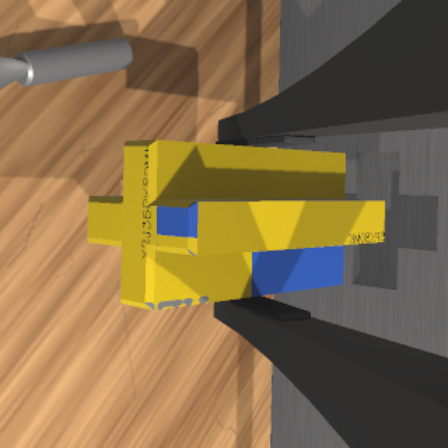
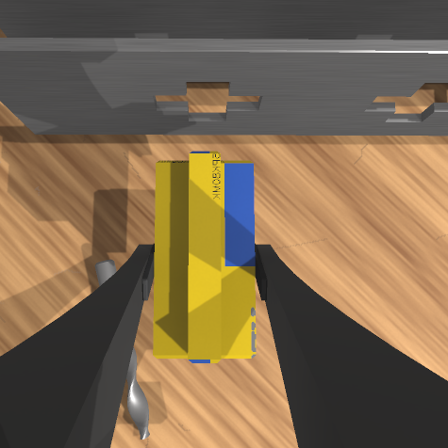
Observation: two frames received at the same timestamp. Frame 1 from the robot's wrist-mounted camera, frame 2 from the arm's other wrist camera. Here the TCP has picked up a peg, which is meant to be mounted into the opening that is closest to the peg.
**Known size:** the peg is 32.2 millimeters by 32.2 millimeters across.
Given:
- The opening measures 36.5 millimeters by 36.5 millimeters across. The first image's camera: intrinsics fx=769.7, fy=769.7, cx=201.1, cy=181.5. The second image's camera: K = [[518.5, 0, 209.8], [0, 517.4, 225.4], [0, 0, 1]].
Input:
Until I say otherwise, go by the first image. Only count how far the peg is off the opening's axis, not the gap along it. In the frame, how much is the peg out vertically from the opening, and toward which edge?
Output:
0.9 mm, toward the top edge

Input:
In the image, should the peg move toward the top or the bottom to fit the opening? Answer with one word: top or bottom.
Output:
bottom

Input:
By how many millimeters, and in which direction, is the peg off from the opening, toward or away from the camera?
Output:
0.8 mm toward the camera

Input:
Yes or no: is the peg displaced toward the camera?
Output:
Yes

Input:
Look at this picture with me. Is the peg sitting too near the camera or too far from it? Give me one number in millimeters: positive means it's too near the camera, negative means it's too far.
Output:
+0.8 mm
